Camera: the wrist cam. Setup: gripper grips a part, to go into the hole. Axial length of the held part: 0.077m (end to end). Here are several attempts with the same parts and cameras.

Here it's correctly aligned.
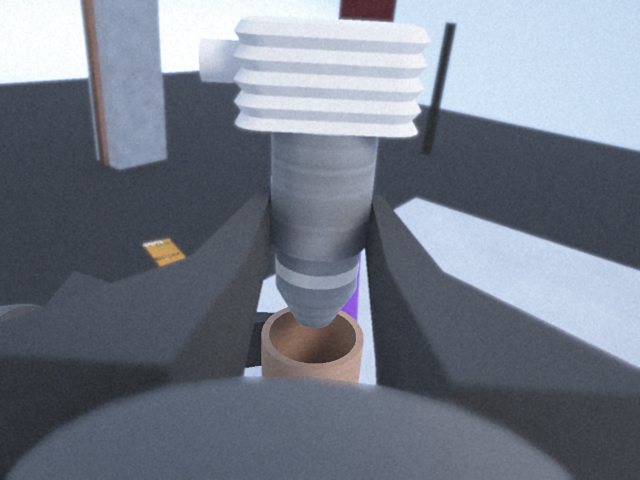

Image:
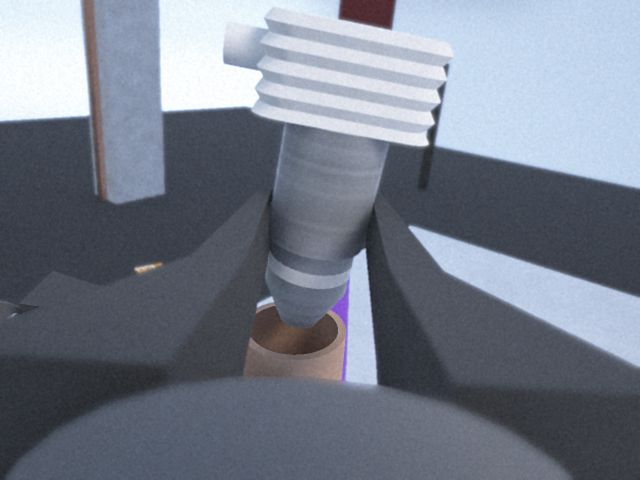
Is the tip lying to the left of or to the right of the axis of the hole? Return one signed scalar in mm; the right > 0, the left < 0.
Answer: 1.2
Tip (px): x=298, y=316
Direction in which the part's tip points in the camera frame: [-0.19, 0.89, 0.41]

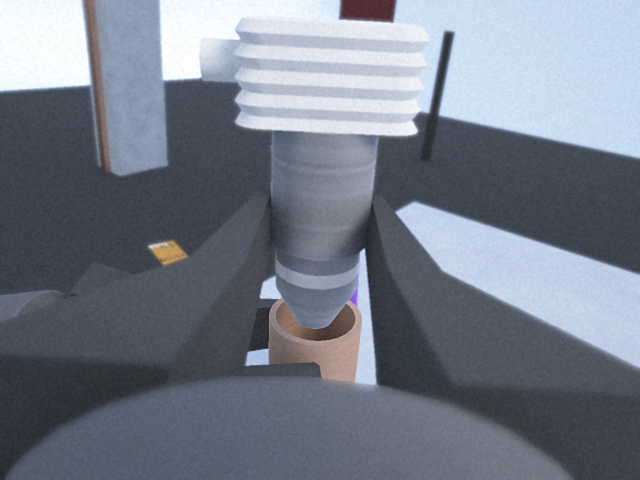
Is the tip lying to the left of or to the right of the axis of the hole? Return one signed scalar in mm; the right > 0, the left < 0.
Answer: -0.6
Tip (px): x=313, y=317
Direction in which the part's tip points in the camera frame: [-0.05, 0.90, 0.43]

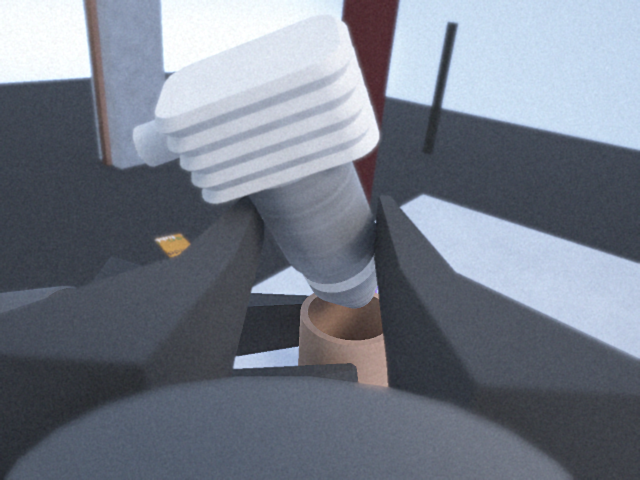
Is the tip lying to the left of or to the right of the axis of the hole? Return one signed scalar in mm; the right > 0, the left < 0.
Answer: 1.5
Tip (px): x=356, y=293
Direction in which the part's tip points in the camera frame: [0.34, 0.66, 0.67]

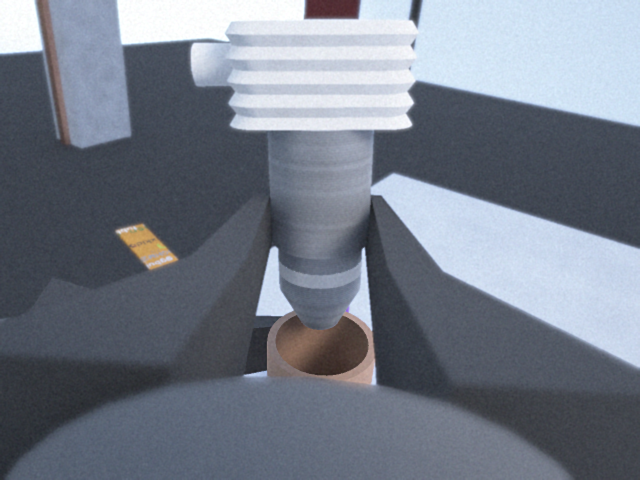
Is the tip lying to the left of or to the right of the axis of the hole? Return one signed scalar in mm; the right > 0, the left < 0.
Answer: -1.1
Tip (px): x=319, y=318
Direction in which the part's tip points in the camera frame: [0.00, 0.91, 0.41]

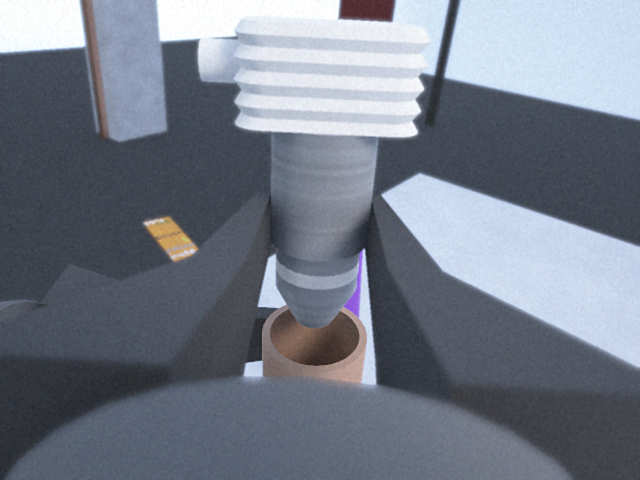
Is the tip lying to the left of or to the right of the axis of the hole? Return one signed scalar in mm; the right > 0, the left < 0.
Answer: -0.5
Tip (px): x=313, y=316
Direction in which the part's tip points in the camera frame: [-0.05, 0.89, 0.45]

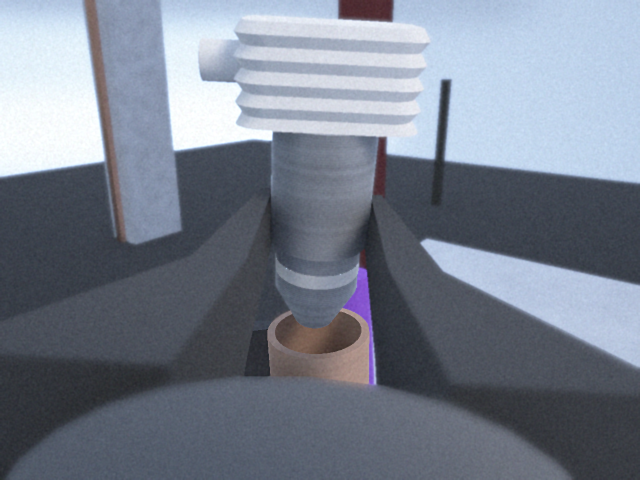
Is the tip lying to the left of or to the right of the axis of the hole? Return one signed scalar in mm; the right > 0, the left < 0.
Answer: -1.1
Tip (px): x=313, y=316
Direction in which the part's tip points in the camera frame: [-0.05, 0.89, 0.45]

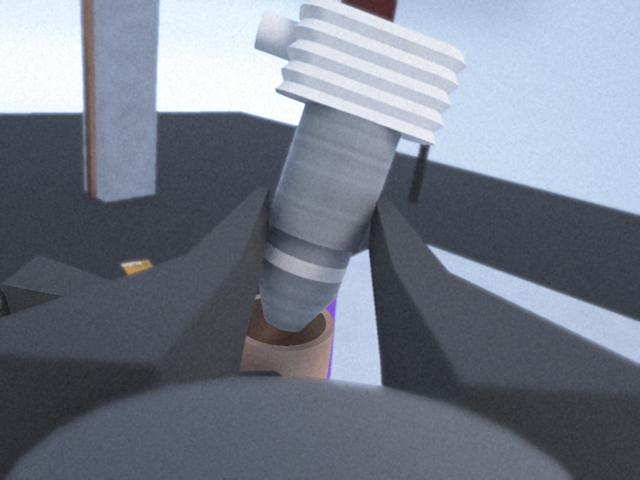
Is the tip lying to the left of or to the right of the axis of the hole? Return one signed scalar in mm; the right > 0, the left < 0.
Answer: 0.6
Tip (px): x=283, y=322
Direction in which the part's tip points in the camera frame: [-0.32, 0.93, 0.17]
